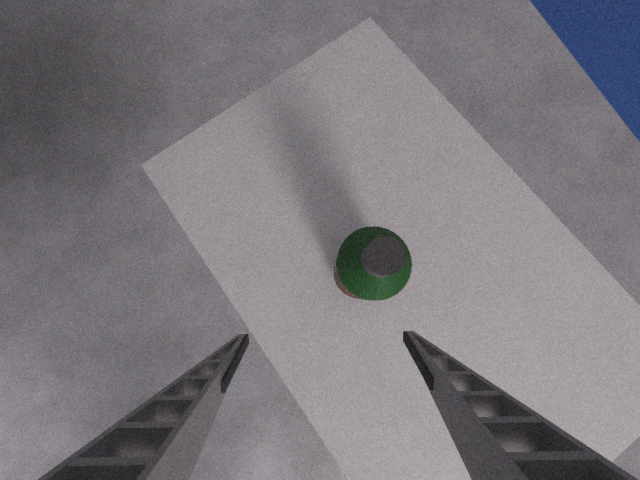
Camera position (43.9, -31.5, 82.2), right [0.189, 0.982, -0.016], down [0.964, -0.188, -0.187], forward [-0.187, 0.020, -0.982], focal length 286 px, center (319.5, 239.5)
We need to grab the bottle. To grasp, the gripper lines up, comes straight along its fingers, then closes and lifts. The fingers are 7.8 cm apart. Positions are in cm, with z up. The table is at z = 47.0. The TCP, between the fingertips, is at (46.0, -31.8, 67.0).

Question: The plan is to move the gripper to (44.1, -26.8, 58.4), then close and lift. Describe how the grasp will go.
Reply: It slips out as the fingers close.

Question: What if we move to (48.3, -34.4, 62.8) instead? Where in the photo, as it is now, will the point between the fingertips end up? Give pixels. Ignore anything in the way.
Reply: (292, 373)

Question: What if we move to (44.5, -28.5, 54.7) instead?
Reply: (356, 295)

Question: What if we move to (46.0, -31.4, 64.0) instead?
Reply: (332, 328)

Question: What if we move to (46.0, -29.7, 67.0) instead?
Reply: (367, 329)

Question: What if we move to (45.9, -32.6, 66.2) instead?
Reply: (311, 336)

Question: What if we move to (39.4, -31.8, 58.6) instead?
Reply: (310, 241)

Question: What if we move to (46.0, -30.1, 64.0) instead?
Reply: (354, 324)

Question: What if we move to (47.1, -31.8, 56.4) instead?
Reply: (327, 332)
